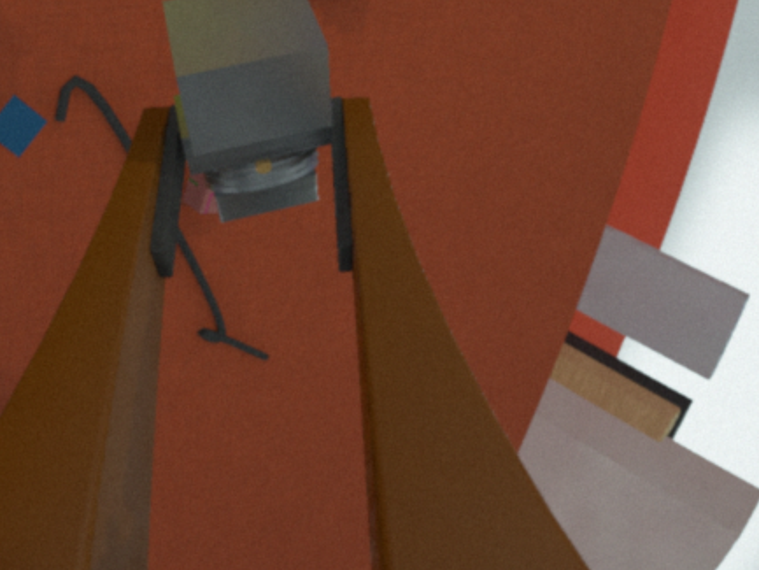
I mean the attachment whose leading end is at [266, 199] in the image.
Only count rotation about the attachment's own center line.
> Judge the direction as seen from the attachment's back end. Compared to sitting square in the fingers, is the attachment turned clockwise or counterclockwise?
Counterclockwise
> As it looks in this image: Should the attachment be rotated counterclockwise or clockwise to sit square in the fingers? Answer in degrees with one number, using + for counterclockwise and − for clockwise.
-13
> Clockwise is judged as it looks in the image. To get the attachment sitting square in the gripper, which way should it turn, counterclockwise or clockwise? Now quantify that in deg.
Clockwise, 13°
